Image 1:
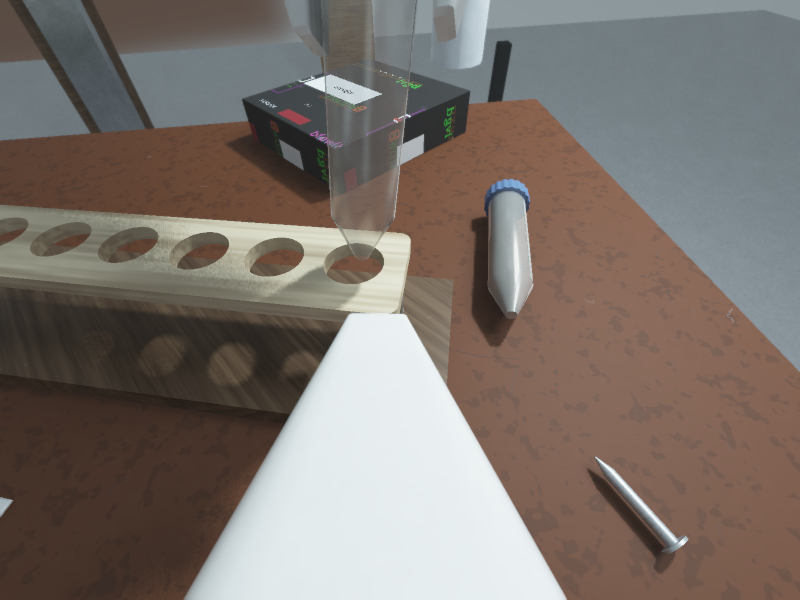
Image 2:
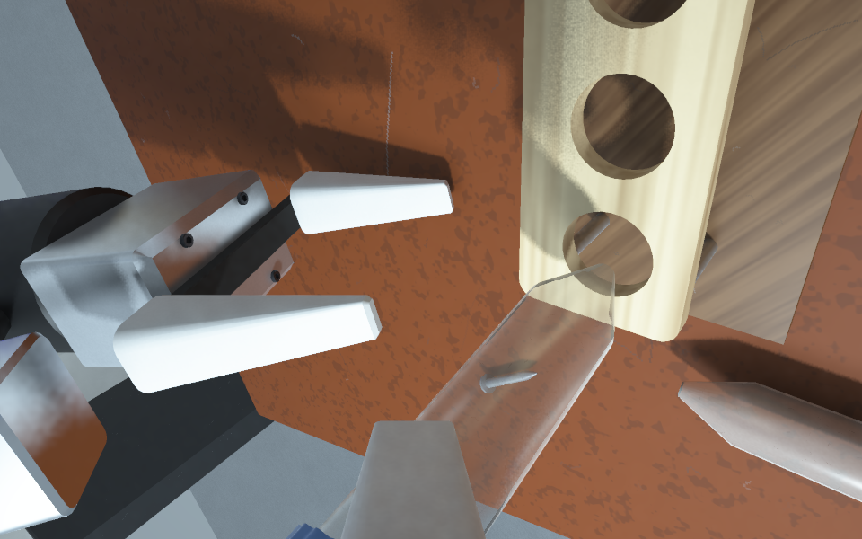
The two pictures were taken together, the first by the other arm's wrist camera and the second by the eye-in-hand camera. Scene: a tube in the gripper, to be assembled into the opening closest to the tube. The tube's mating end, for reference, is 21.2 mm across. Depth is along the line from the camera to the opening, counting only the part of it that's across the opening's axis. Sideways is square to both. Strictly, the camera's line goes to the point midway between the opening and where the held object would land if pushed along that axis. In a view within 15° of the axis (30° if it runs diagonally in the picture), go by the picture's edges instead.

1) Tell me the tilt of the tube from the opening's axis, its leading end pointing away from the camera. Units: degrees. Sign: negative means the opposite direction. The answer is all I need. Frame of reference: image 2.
-5

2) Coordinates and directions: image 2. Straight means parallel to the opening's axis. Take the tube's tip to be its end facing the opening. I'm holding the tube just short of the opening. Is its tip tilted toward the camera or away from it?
Toward the camera.

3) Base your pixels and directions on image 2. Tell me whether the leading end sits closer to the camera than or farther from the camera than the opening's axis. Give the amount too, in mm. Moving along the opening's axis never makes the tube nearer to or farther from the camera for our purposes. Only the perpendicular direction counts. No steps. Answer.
farther, 2.1 mm

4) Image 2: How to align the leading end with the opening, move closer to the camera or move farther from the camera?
closer
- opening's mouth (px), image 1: (353, 262)
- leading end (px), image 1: (361, 255)
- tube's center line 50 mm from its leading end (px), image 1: (365, 116)
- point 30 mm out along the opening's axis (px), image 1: (344, 191)
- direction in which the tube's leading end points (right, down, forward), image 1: [-0.07, 0.65, 0.75]
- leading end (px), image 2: (604, 272)
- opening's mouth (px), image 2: (605, 255)
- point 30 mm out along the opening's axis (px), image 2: (545, 318)
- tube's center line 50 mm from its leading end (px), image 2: (492, 418)
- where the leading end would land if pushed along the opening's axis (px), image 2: (609, 267)
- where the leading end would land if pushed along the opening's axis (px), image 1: (362, 261)

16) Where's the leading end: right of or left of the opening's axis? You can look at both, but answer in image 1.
right

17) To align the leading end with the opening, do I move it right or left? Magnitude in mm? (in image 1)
left, 3.2 mm
